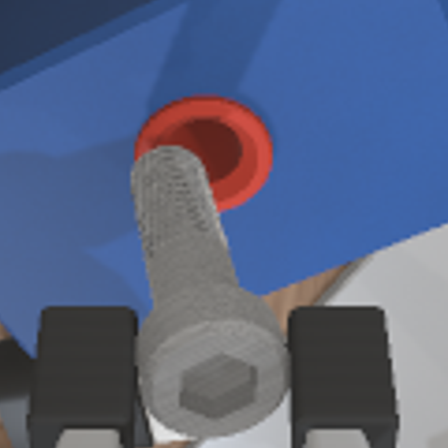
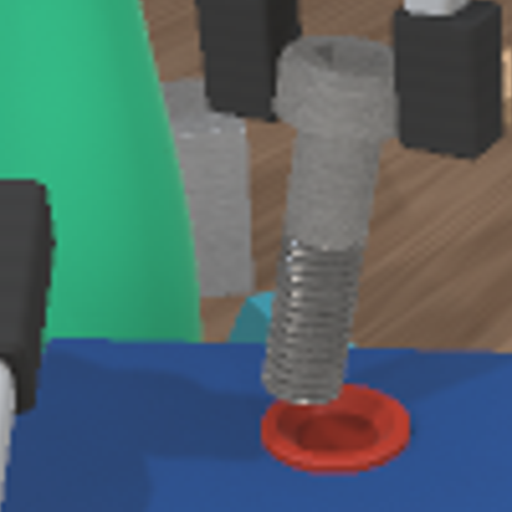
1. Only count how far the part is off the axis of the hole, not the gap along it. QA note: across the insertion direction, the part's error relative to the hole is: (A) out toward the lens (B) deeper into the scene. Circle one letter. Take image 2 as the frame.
B

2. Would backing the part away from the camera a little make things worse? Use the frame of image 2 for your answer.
Yes

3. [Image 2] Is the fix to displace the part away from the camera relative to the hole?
No

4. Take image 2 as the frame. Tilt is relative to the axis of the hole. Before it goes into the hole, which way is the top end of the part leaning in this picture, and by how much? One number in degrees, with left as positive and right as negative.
-9°

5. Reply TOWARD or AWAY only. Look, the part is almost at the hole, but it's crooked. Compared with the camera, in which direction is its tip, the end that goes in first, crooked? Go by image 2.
TOWARD

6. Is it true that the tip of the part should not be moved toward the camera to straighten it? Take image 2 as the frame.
Yes

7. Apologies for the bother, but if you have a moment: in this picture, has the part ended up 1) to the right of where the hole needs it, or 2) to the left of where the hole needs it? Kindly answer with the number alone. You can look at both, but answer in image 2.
2
